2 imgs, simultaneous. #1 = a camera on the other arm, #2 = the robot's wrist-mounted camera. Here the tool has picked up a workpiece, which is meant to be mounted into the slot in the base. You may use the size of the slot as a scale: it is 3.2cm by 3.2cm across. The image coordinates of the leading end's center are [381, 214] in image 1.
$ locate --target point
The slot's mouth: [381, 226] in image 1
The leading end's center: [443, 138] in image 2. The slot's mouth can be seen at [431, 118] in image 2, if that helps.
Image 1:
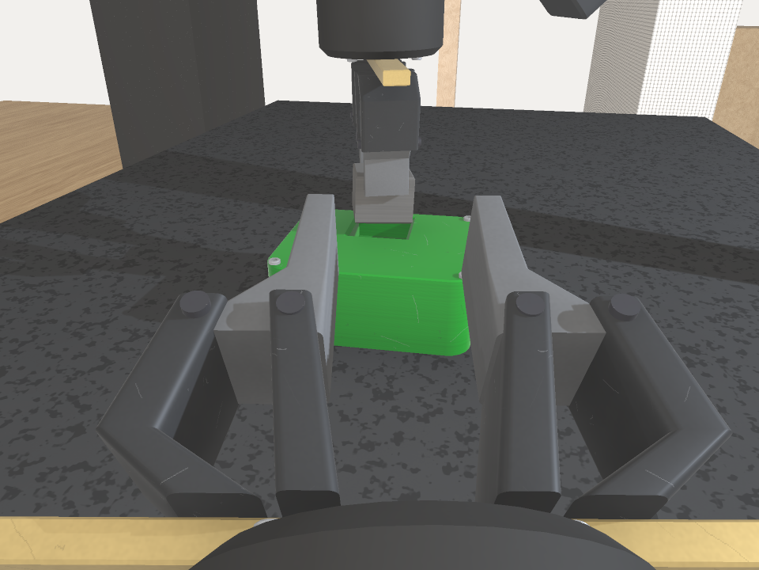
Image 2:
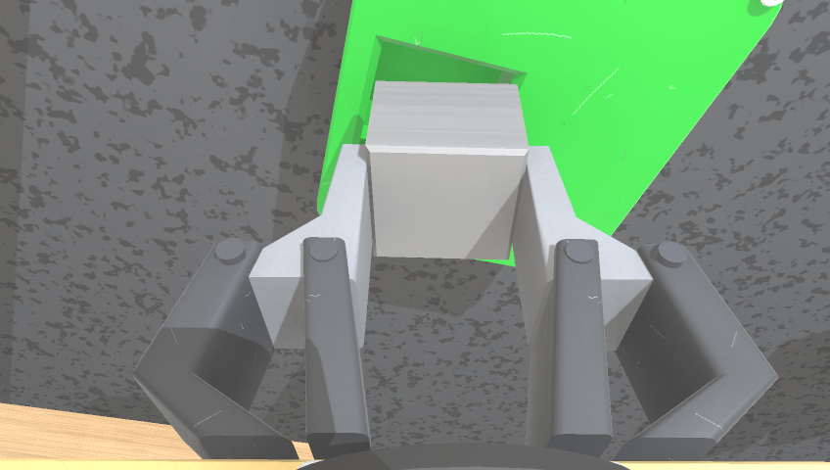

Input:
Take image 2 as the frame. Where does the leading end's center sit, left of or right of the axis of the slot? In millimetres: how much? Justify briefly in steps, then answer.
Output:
Leading end at [443, 138], slot at [431, 118]
Gap along the axis ≈ 7.8 mm
Pushed straight in, it lands at [443, 119]
Its miss has a component of 11.2 px right
Scale that way ≈ 4.01 px/mm
Offset = 11.2 / 4.01 = 2.8 mm
Answer: 2.8 mm right
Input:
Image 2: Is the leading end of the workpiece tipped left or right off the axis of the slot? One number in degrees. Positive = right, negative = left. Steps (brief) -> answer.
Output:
Leading end at [443, 138]
20 mm back along its center line: [443, 193]
If it were straight, that would be at [445, 195]
The difference has a component of 1.3 px left
At about 4.65 px/mm, that's 1.3 / 4.65 = 0.3 mm
Its rear end leans asin(0.3 / 20) = 1° that way, so its leading end points right
Answer: 1
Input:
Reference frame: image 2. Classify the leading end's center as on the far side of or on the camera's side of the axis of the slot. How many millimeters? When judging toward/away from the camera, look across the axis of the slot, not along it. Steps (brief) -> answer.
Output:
Image 2: leading end at [443, 138], slot at [431, 118]
Image 1: leading end at [381, 214], slot at [381, 226]
Let g be the gap along the axis, d the offset away from image 2's camera, and s the offset to the right in image 2
s ≈ 2.8 mm
In image 2 it looks 4.8 mm out along the axis: 0.58 g + 0.82 d - 0.01 s = 4.8
In image 1 it looks 6.3 mm out along the axis: 0.93 g - 0.05 d - 0.35 s = 6.3
Solving: g = 7.8 mm, d = 0.3 mm
Answer: 0.3 mm to the far side
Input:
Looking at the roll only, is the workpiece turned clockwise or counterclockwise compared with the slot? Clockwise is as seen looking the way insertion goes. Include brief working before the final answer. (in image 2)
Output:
Across its leading end, its midline runs from [382, 137] to [504, 140]
Matched to the slot, that would run from [384, 124] to [500, 152]
So it's rolled about 14° counterclockwise
Answer: Counterclockwise
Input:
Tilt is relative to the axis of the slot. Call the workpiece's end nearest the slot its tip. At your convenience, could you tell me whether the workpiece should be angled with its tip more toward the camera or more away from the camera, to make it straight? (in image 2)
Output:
Toward
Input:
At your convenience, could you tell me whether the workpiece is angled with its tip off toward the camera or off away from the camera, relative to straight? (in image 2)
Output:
Away
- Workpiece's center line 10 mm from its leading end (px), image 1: [381, 197]
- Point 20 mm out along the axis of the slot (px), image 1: [381, 192]
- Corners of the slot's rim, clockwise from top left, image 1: [359, 215], [411, 218], [405, 238], [348, 234]
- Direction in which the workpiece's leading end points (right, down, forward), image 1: [-0.04, 0.90, 0.43]
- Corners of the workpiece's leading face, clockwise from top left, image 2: [380, 82], [512, 85], [497, 186], [384, 183]
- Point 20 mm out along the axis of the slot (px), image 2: [432, 170]
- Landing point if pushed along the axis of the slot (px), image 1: [381, 227]
